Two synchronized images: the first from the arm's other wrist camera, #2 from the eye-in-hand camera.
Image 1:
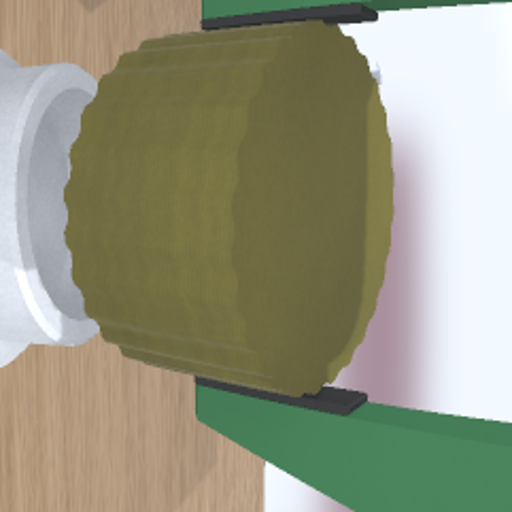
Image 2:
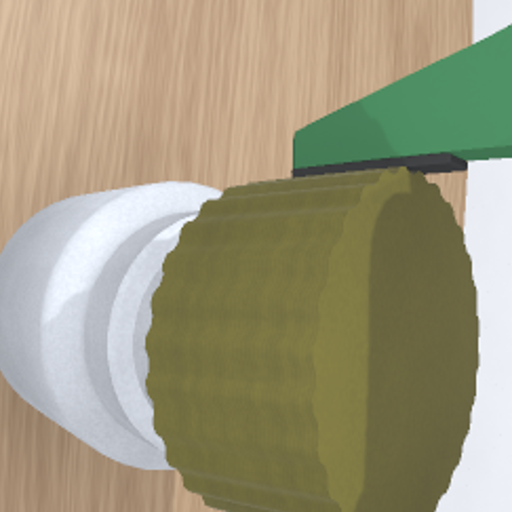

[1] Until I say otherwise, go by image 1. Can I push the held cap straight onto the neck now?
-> No. Tilt the held cap's rear end 4° up in the image and 19° farther from the camera, pivoting on its leading end. Shift the held cap 4 mm closer to the camera. Then guide it straight on.
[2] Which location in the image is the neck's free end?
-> [83, 203]
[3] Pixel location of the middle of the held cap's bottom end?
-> [180, 201]
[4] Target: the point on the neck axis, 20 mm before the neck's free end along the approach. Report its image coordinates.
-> [188, 200]
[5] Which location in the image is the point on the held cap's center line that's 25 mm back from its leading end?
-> [305, 208]
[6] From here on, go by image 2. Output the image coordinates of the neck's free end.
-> [229, 339]
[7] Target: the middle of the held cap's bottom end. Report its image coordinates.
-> [264, 349]
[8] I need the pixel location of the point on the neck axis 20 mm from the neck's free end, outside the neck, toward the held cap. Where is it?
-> [288, 352]
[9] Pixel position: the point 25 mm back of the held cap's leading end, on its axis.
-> [389, 357]
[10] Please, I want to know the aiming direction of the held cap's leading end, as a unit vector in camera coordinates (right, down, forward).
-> [-0.75, -0.01, 0.67]
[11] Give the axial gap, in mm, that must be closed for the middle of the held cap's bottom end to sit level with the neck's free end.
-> 18 mm
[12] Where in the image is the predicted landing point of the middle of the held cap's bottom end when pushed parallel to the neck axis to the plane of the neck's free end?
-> [214, 338]
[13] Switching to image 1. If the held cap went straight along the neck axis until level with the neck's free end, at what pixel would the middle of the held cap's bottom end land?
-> [91, 204]
